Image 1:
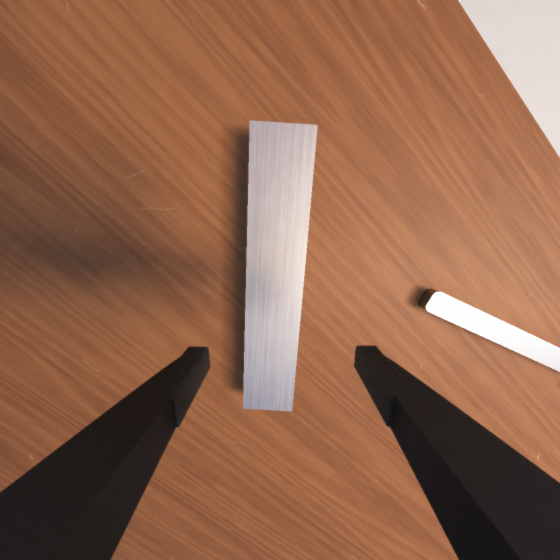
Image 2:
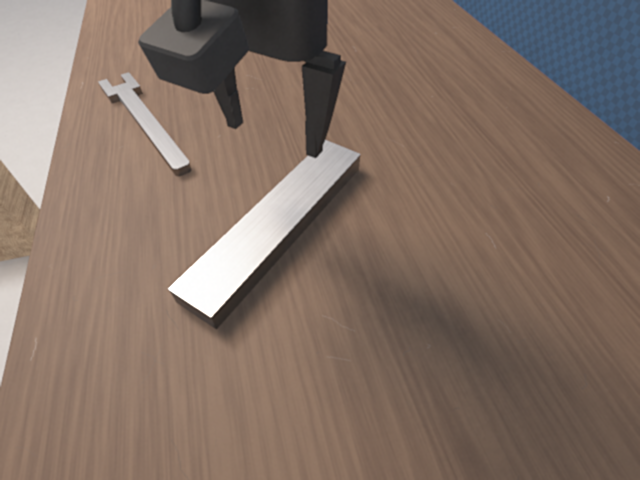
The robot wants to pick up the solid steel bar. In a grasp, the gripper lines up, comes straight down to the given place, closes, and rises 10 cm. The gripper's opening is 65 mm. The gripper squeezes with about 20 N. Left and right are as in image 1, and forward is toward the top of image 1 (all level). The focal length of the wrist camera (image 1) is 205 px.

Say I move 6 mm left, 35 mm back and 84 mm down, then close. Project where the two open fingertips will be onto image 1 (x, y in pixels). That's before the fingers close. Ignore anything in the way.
(237, 336) and (311, 335)

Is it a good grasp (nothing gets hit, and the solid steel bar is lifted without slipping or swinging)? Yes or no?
No
